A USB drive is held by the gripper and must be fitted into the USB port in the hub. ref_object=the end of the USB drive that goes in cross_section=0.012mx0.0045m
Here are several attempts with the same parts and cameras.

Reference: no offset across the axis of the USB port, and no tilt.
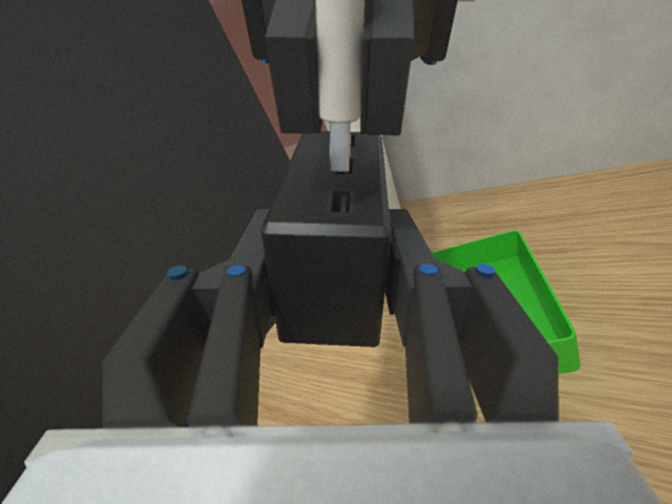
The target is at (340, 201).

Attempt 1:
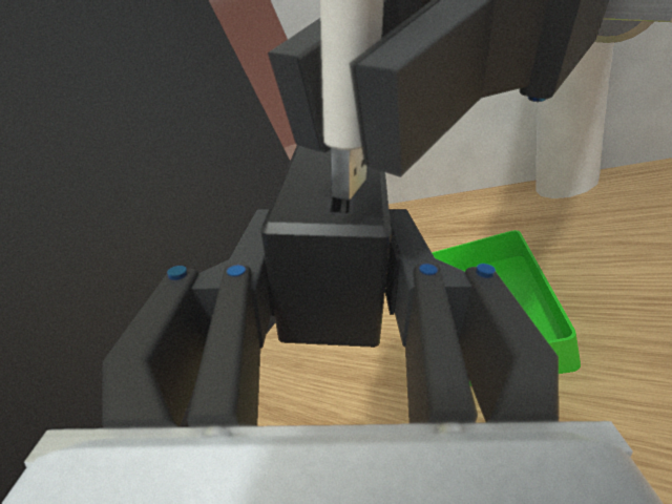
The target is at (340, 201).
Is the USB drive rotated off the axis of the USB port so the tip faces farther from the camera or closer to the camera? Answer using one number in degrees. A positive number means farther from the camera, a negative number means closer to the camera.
0
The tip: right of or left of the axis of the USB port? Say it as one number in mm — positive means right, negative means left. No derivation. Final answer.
2
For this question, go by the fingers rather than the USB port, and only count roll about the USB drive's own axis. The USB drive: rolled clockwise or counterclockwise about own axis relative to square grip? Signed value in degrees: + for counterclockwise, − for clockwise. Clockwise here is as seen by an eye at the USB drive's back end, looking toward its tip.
17

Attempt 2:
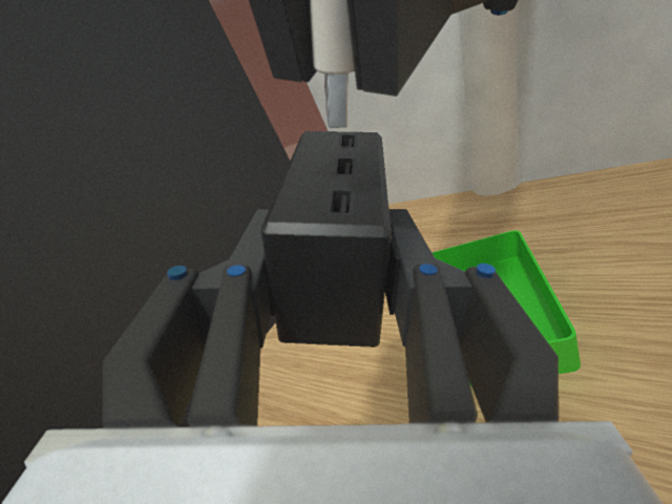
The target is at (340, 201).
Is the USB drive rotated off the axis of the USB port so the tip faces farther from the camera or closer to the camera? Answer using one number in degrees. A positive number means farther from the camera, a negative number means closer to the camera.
6
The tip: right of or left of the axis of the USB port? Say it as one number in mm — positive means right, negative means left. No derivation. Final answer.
-1
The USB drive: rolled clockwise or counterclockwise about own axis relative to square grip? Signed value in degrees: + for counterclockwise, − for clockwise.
32

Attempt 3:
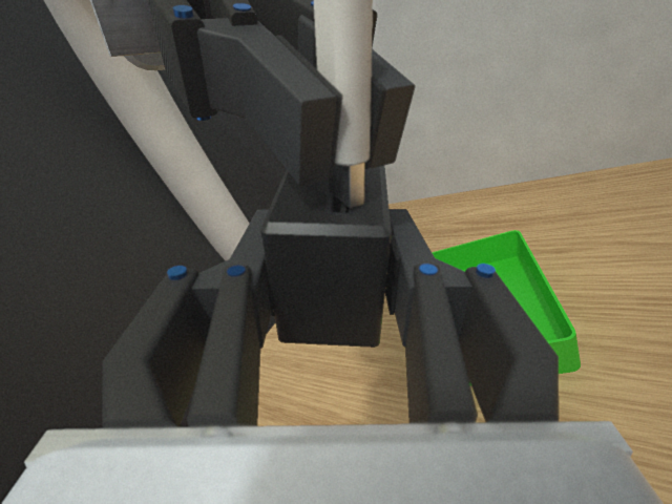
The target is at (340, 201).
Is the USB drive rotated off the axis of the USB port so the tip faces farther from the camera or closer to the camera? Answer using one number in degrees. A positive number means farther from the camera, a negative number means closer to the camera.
-2
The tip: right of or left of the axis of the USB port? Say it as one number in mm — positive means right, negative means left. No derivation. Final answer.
1
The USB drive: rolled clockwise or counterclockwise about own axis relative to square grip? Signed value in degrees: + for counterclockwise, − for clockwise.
0

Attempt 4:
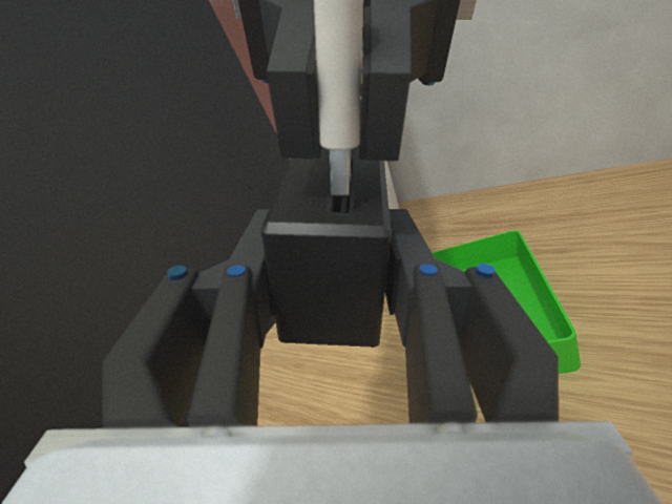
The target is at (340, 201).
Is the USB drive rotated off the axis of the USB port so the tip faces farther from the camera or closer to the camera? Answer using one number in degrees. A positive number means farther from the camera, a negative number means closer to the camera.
-1
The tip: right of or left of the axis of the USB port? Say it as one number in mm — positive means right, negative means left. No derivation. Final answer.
0
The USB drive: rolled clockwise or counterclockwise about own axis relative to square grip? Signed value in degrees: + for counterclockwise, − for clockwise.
0

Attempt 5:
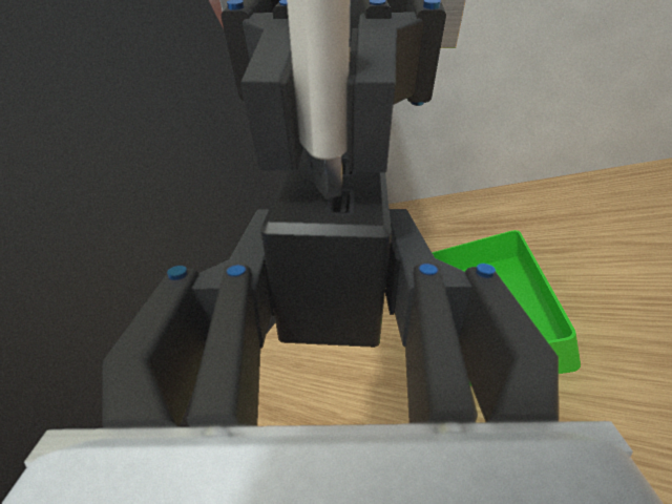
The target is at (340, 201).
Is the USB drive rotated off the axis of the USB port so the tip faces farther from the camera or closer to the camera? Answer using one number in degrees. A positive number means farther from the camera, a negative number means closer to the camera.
8
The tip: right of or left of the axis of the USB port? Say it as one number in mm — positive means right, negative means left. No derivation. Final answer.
-4
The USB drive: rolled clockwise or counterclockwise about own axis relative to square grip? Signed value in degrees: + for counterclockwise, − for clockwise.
31
